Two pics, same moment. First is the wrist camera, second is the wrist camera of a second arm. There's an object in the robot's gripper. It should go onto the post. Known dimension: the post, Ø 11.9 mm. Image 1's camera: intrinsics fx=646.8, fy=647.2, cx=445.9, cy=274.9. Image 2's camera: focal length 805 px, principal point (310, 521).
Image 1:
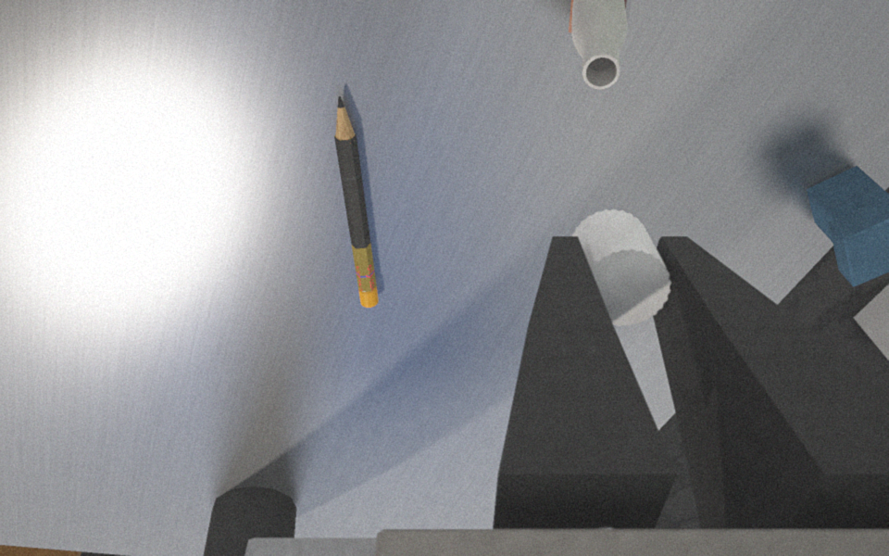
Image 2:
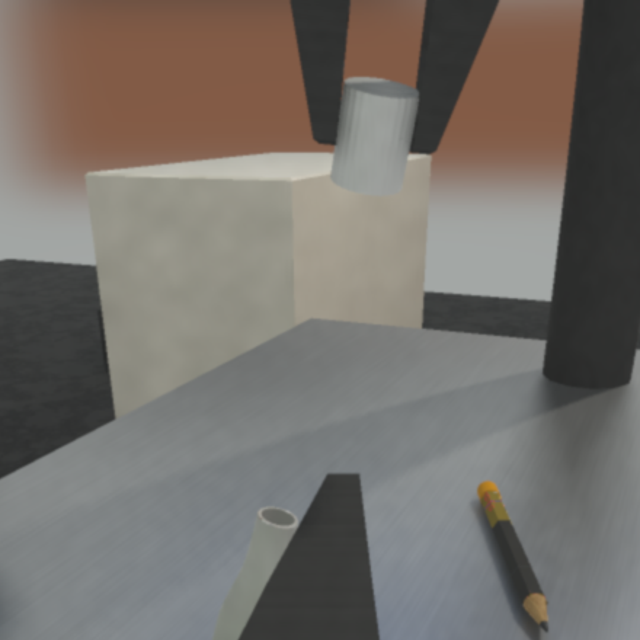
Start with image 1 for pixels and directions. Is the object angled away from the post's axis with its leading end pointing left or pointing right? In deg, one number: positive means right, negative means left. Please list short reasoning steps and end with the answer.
Leading end at (608, 244)
20 mm back along its center line: (625, 288)
If it were straight, that would be at (611, 306)
The difference has a component of 14.8 px right
At about 5.28 px/mm, that's 14.8 / 5.28 = 2.8 mm
Its back end leans asin(2.8 / 20) = 8° that way, so its leading end points left
Answer: -8
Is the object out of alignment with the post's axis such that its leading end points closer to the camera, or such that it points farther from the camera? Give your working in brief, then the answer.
If it were straight, the object would be seen about 38° from end-on
It's seen about 27° from end-on
Its back end leans 38 - 27 = 11° closer to the camera, so its leading end points farther from the camera
Answer: farther
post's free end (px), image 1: (601, 72)
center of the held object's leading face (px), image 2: (366, 182)
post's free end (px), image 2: (278, 516)
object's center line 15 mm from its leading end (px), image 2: (378, 113)
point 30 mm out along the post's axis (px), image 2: (303, 419)
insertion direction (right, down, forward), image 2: [-0.25, 0.86, 0.45]
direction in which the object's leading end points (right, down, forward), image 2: [-0.13, 0.75, 0.64]
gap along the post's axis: 90.2 mm
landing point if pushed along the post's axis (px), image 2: (278, 515)
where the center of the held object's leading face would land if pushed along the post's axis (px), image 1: (600, 75)
